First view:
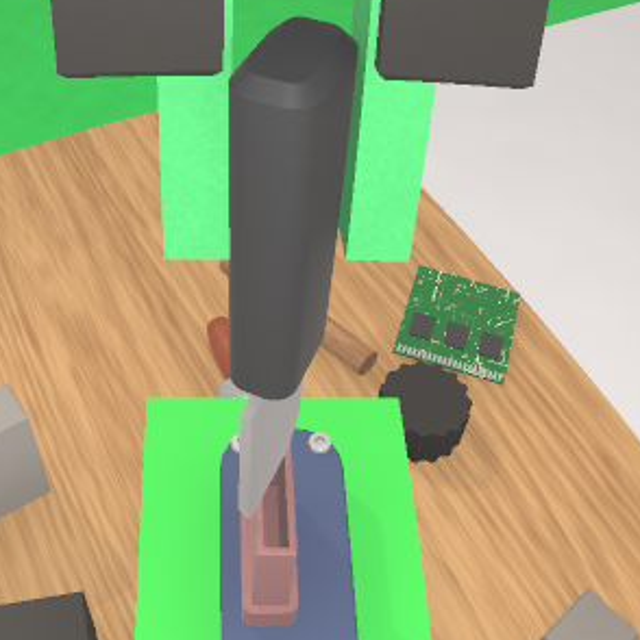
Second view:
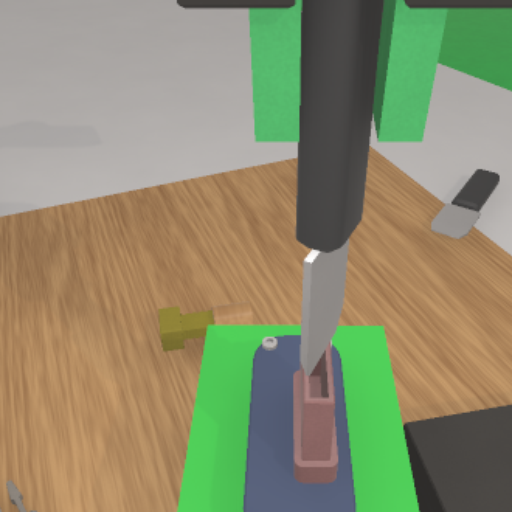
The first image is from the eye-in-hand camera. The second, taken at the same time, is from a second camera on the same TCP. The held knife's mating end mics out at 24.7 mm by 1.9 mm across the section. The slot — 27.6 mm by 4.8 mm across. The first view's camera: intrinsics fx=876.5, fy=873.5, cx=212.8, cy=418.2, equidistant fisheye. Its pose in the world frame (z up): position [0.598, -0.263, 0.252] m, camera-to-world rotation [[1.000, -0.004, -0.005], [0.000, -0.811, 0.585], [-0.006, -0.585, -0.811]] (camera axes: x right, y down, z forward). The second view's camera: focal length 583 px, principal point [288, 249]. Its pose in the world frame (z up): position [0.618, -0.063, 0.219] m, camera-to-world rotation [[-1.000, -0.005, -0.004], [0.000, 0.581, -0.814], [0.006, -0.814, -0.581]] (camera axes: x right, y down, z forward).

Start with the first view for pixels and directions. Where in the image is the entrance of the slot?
[274, 485]
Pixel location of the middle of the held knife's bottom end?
[268, 480]
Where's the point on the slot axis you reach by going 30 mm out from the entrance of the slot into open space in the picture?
[283, 392]
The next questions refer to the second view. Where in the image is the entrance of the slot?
[317, 357]
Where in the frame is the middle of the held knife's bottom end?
[321, 352]
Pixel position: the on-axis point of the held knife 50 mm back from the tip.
[332, 186]
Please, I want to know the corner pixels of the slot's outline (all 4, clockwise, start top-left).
[306, 321], [323, 322], [328, 397], [309, 397]
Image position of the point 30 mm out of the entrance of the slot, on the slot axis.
[321, 267]
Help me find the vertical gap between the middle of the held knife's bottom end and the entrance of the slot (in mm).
1.7 mm
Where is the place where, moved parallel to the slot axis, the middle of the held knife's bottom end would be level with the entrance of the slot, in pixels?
[321, 357]
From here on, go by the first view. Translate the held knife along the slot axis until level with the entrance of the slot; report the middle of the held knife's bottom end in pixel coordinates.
[268, 485]
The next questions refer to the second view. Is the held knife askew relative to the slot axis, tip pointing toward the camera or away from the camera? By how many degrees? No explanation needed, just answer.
Toward, 1 degree
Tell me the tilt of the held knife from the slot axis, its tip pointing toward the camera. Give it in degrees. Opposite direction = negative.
1
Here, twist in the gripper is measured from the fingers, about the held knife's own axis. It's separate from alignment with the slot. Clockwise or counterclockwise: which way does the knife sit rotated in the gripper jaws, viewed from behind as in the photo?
Clockwise
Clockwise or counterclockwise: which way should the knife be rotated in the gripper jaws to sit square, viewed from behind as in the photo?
Counterclockwise
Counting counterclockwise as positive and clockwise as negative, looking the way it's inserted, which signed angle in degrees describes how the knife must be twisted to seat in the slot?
25°
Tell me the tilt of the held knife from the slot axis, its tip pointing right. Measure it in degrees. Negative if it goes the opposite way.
0
